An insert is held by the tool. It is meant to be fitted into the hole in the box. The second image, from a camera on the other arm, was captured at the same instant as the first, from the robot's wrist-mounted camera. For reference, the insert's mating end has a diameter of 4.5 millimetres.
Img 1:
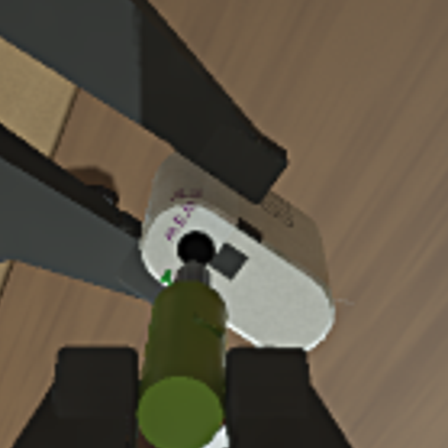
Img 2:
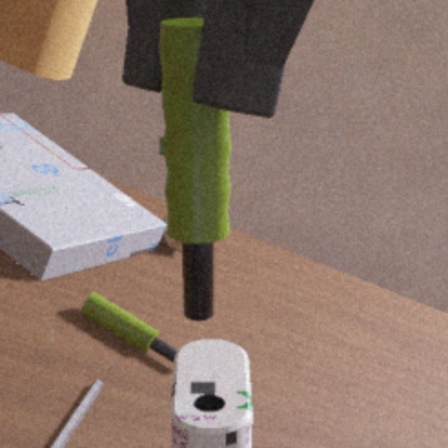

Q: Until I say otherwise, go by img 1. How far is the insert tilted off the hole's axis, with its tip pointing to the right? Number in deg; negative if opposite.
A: 0
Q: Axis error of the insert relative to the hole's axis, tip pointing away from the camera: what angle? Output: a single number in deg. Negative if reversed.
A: 0
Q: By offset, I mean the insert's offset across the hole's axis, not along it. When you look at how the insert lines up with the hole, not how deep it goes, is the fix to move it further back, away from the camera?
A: Yes
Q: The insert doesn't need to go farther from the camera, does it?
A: Yes, it does.
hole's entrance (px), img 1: (196, 249)
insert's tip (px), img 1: (193, 278)
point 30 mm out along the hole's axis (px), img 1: (188, 335)
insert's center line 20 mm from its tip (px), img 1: (187, 342)
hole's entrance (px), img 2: (209, 403)
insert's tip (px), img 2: (198, 314)
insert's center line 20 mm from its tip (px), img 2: (197, 176)
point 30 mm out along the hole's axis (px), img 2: (208, 220)
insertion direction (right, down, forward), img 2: [0.00, 0.82, 0.57]
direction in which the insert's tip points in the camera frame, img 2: [0.00, 0.82, 0.57]
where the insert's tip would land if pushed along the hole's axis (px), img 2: (199, 406)
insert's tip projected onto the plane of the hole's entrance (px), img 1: (197, 236)
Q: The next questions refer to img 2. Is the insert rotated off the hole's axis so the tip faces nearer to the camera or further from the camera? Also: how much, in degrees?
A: 0°
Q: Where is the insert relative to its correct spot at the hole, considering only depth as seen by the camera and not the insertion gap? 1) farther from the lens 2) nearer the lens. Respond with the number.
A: 2
